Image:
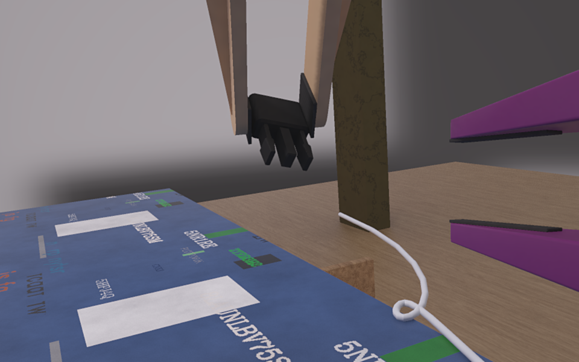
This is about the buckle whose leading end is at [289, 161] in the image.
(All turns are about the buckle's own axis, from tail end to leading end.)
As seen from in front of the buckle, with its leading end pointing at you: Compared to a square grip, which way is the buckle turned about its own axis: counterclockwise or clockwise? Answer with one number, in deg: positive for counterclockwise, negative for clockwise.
-19
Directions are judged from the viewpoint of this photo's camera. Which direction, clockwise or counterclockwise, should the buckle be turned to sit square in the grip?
Counterclockwise
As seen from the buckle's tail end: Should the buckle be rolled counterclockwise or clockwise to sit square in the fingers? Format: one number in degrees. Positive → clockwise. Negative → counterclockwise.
19
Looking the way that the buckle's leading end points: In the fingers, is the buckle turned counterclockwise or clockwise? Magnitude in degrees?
19° counterclockwise
